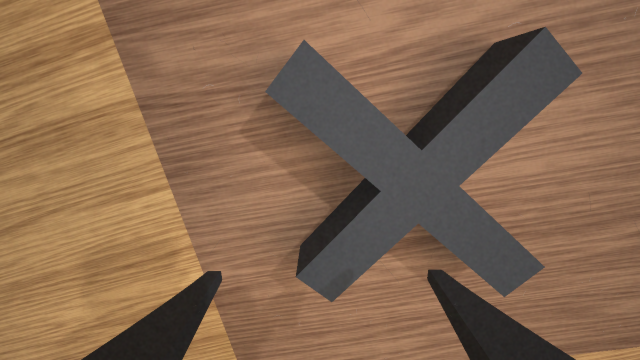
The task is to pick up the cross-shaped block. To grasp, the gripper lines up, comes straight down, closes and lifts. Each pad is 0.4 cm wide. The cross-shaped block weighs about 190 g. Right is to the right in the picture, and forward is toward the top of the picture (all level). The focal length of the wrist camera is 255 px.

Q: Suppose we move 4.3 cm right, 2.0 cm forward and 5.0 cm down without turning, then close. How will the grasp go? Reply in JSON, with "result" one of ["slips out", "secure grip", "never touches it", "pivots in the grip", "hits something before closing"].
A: {"result": "secure grip"}
